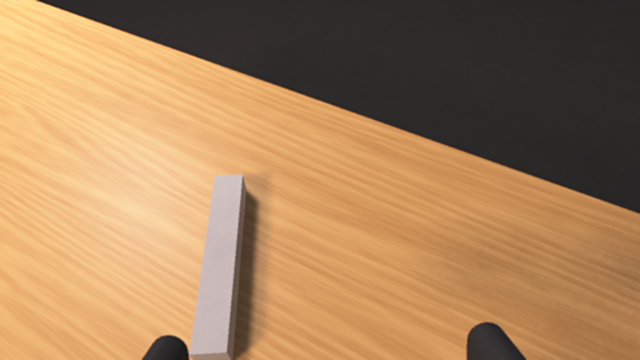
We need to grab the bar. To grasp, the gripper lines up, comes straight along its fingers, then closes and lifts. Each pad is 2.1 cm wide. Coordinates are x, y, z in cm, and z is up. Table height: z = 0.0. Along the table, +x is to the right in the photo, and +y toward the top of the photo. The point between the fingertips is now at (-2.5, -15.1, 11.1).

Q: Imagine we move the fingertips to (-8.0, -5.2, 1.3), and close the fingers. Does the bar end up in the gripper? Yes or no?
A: Yes

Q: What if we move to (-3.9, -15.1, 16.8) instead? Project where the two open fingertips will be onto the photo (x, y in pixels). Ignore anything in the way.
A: (52, 281) and (464, 264)

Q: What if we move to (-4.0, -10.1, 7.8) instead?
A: (198, 269) and (390, 261)
